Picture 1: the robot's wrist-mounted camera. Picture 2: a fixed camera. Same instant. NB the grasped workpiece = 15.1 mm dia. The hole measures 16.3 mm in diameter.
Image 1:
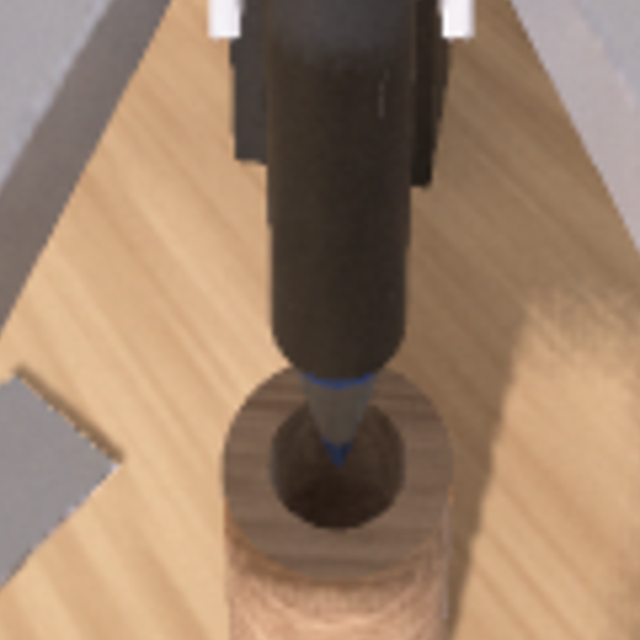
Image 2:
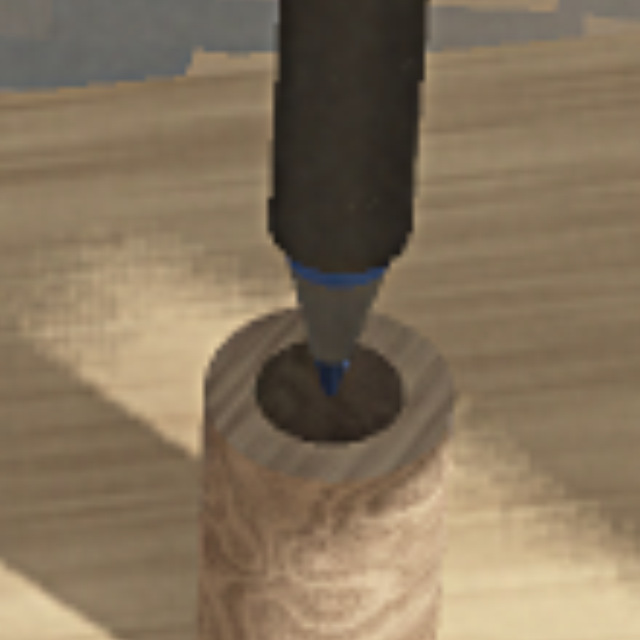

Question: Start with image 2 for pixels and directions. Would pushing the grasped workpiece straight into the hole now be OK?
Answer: Yes. It's lined up and straight, so slide it straight in.
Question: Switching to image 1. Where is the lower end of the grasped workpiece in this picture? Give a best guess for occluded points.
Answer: [337, 459]
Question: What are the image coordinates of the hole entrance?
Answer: [337, 460]
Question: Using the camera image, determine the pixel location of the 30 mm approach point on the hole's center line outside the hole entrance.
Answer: [337, 282]
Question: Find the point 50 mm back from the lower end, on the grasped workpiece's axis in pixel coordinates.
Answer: [339, 149]
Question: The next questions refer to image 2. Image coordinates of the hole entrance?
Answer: [329, 391]
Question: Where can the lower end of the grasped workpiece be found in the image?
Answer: [329, 390]
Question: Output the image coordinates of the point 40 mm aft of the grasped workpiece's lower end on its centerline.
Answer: [347, 112]
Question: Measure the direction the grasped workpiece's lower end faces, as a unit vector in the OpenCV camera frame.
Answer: [-0.02, 0.74, 0.67]
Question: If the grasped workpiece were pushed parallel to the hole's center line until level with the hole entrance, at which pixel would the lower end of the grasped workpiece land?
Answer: [329, 391]
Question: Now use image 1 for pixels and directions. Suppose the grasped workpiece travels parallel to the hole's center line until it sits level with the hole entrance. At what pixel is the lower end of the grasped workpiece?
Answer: [337, 460]
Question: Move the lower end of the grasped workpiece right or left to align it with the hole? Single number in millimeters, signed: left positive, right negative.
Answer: 0.0
